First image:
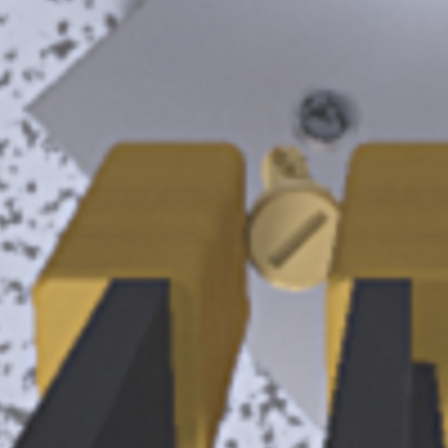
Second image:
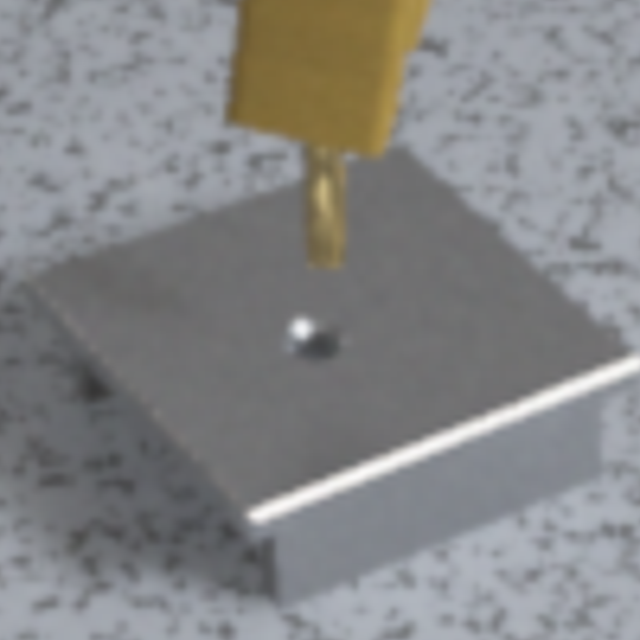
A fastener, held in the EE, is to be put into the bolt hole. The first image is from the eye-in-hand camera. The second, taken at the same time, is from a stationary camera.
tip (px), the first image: (284, 166)
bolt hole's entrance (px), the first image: (324, 117)
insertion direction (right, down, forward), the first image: [0.01, -0.06, 1.00]
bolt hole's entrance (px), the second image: (316, 340)
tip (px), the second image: (325, 261)
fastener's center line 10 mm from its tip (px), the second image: (324, 169)
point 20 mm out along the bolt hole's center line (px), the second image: (309, 176)
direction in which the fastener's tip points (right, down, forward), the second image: [-0.05, 0.83, 0.55]
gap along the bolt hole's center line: 11.8 mm
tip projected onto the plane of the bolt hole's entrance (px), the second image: (329, 357)
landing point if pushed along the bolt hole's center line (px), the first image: (298, 137)

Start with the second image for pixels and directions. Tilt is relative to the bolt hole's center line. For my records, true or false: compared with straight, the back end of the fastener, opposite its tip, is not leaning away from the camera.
False

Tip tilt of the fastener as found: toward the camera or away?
As found, the tip is tilted 8° toward the camera.

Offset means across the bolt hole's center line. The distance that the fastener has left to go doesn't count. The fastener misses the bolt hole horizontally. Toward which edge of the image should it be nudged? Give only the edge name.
left

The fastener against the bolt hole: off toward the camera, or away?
toward the camera

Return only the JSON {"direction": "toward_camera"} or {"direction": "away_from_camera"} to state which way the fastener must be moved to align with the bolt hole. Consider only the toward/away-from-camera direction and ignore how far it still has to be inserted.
{"direction": "away_from_camera"}

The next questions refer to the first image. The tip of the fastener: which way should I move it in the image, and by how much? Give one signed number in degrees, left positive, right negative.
-8°

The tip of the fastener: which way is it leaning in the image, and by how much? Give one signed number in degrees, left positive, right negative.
8°
